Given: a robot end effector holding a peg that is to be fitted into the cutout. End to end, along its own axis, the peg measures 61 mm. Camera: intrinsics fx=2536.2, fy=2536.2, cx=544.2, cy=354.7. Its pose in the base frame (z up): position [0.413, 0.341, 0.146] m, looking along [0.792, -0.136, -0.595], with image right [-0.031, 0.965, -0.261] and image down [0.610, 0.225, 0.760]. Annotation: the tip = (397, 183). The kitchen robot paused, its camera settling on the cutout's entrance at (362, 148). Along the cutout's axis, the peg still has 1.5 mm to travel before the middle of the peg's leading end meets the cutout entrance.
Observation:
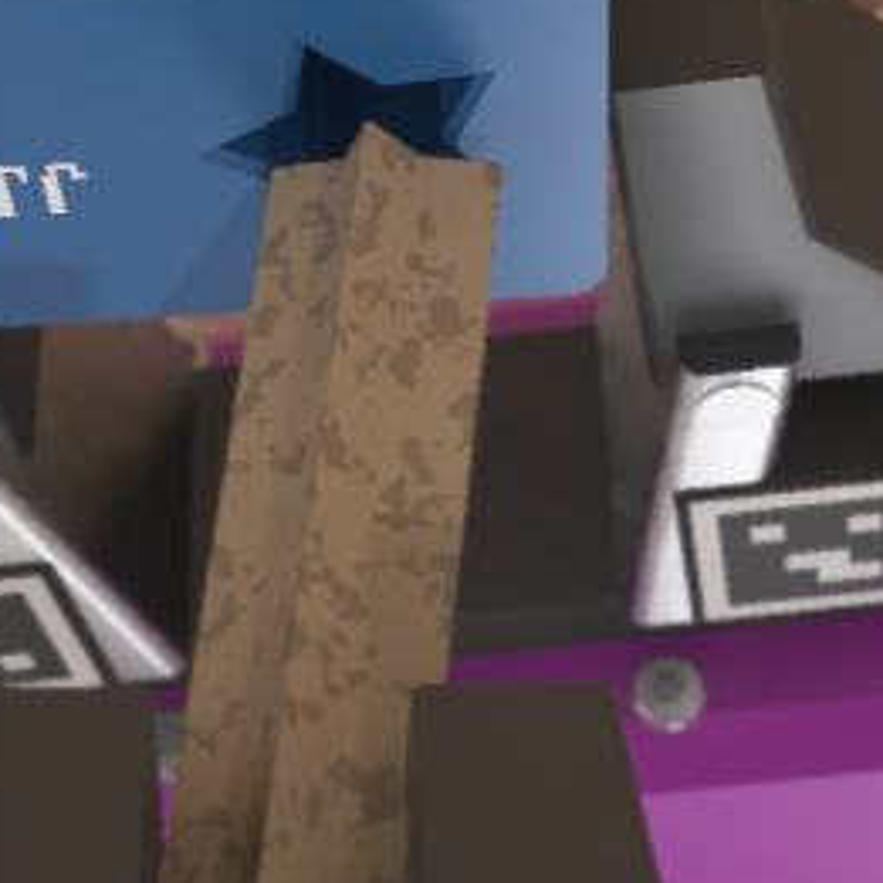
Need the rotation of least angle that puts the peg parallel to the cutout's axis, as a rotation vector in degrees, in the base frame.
[-8, -11, 3]

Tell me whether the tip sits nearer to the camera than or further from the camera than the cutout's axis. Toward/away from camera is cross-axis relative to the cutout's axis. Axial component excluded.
Further

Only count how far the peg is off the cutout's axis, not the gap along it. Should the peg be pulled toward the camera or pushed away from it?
pulled

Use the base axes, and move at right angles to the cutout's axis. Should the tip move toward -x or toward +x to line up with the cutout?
-x

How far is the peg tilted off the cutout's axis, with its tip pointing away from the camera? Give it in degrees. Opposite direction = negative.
-11

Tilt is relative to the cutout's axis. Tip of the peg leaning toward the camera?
Yes

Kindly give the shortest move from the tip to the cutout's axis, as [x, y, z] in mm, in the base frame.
[-1.0, -1.6, 0.5]

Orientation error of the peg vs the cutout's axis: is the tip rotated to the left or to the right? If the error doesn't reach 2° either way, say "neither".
Right

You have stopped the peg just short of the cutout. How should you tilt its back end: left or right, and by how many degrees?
Right, 8°

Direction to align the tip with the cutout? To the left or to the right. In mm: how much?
Left, 2 mm

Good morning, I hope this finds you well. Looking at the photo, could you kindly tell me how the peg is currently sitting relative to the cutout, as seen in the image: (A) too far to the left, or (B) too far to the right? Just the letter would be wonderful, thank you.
B

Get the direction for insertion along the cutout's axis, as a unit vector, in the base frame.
[0.00, -0.32, -0.95]

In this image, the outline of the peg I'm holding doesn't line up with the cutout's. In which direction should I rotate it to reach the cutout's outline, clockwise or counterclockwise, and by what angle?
Counterclockwise, 9°.

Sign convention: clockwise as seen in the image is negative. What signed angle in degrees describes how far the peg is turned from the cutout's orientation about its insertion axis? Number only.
-9

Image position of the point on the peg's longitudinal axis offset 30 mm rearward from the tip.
(317, 774)

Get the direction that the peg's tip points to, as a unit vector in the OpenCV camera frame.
[0.09, -0.89, 0.45]

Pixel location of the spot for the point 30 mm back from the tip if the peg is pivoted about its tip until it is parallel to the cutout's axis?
(412, 723)

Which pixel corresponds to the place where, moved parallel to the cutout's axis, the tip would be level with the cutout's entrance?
(396, 161)
